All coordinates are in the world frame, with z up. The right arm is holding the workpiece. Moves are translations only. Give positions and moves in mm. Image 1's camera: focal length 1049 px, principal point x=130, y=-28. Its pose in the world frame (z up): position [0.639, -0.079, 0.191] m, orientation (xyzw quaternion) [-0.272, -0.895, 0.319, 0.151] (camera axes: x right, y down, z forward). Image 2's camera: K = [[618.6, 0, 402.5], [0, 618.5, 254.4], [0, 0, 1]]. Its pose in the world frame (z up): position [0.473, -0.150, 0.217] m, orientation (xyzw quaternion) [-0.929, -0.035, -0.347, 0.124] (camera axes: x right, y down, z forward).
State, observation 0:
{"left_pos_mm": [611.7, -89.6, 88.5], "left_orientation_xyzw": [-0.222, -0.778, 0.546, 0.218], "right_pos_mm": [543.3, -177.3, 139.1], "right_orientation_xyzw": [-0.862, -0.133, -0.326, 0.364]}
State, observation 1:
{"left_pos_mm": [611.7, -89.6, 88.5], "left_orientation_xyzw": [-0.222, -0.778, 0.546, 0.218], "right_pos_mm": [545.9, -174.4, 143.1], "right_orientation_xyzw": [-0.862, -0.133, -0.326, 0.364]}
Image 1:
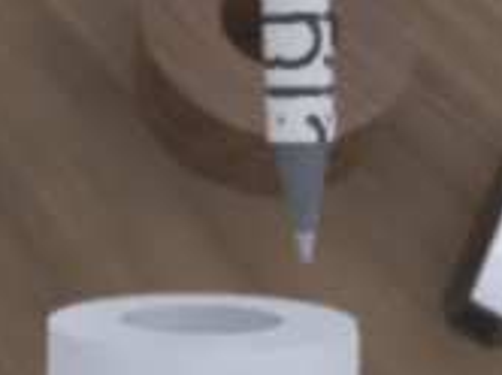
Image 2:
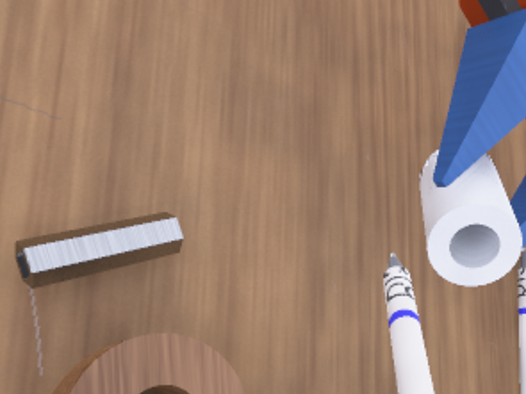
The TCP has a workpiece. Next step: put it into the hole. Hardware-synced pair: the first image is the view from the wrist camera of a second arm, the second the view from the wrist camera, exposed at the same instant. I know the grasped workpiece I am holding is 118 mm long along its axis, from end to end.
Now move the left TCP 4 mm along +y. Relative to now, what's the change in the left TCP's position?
[0.0, 4.0, 0.0]
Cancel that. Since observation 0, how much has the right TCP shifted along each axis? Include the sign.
[2.6, 2.9, 4.0]
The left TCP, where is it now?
[611.7, -89.6, 88.5]
